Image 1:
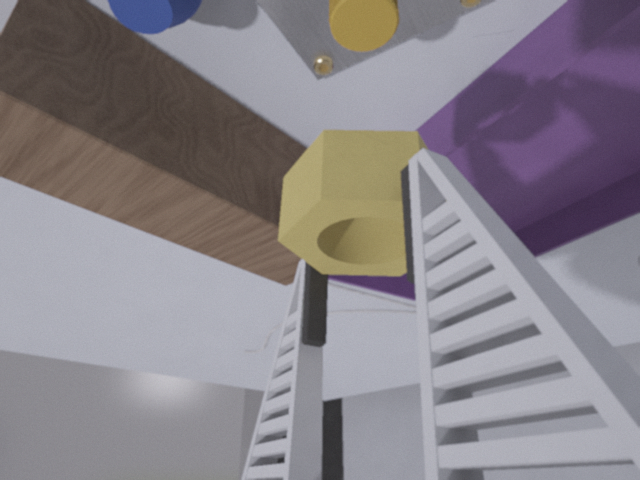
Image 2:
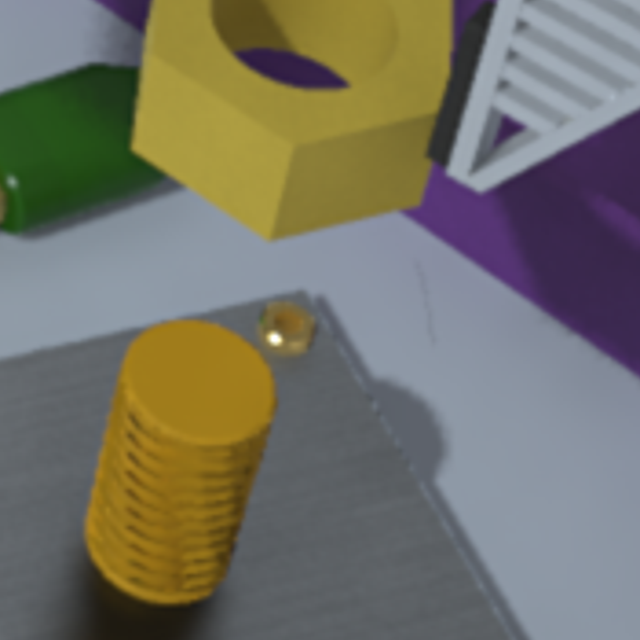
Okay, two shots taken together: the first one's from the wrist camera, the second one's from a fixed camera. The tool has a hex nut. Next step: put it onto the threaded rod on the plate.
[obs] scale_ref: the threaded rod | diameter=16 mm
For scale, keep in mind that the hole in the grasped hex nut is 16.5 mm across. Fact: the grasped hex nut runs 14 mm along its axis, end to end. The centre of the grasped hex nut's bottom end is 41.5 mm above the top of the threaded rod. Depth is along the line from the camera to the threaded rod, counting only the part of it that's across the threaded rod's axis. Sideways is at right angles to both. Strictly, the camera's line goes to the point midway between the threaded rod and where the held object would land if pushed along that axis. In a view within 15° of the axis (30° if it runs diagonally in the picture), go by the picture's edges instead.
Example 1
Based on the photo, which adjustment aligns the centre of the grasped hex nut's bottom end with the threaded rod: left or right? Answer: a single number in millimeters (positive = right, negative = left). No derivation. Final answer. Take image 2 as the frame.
-0.8
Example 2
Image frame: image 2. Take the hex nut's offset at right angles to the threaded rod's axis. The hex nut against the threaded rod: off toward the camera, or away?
toward the camera
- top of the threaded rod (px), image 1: (364, 24)
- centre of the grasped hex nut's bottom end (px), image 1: (364, 177)
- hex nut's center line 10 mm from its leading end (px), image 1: (365, 224)
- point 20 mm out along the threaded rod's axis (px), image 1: (368, 89)
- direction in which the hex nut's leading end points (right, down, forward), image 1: [0.03, -0.87, 0.50]
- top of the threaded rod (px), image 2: (200, 378)
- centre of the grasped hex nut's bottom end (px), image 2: (278, 117)
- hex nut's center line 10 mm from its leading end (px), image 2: (296, 45)
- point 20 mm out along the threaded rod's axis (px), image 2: (234, 251)
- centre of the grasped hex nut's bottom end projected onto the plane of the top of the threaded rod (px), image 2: (204, 393)
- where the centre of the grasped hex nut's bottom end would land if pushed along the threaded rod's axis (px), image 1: (356, 27)
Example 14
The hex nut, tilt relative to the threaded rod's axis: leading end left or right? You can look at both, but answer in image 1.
right
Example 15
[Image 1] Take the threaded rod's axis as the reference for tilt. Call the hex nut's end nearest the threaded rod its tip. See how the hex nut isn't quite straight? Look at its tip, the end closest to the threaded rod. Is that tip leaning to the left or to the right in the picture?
Right
